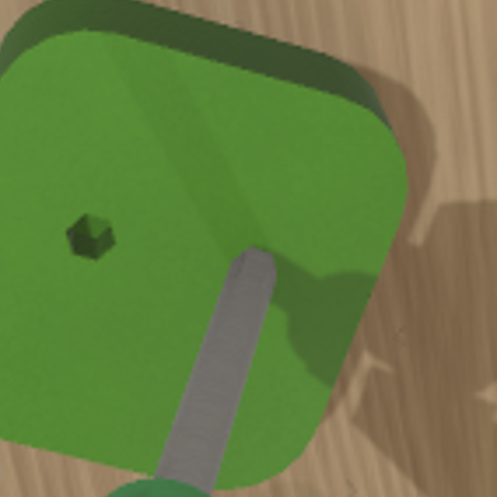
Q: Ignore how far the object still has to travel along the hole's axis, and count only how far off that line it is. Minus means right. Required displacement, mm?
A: 18.8 mm
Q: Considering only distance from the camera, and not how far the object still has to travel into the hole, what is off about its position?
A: It is too far from the camera
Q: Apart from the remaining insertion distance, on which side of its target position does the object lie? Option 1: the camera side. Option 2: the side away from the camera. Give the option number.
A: 2
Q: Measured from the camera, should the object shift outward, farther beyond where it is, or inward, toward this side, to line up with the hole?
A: Inward
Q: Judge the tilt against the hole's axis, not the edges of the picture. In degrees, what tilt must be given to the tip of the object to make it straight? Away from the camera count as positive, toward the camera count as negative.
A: -3.4°
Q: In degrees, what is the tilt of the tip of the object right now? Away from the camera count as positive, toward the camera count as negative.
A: +3.4°
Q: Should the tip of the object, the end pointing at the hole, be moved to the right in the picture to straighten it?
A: No
